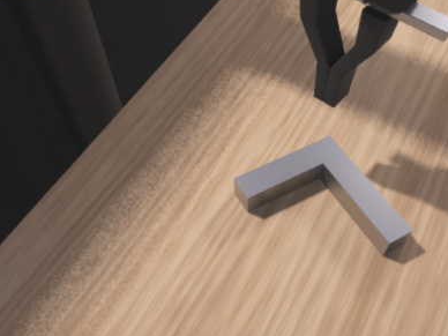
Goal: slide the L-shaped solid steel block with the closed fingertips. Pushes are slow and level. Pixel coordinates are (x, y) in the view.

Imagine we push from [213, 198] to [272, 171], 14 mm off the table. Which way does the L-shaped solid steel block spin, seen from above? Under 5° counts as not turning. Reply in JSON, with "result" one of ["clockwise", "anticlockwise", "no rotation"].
{"result": "clockwise"}
